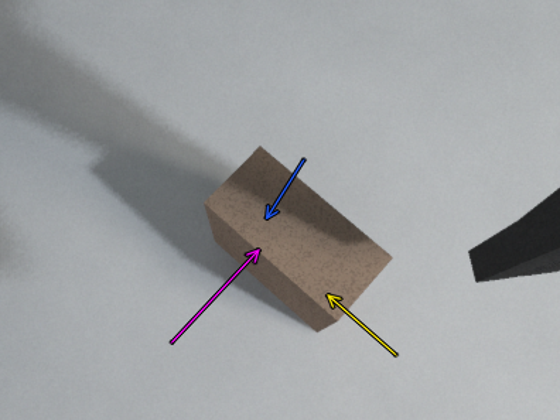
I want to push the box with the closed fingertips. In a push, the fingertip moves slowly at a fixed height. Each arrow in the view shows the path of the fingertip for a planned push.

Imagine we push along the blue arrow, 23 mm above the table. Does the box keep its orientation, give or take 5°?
No

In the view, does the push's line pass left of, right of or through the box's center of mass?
Left of it

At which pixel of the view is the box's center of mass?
[291, 248]
